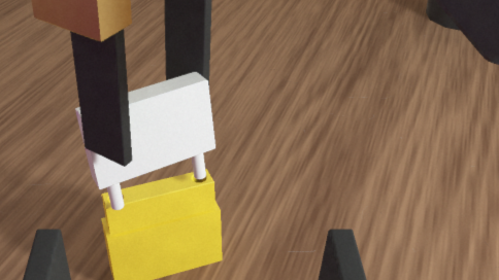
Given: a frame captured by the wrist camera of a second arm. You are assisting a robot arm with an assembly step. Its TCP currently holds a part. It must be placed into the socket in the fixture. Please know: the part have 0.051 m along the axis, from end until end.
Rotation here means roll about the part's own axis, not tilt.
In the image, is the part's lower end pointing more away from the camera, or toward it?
Away
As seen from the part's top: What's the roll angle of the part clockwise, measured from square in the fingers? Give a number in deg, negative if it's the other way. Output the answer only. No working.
30
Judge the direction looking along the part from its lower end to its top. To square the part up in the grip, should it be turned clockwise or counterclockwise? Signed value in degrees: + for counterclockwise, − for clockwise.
-30
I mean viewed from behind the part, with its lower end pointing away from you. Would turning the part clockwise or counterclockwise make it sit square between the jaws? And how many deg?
Counterclockwise, 30 degrees
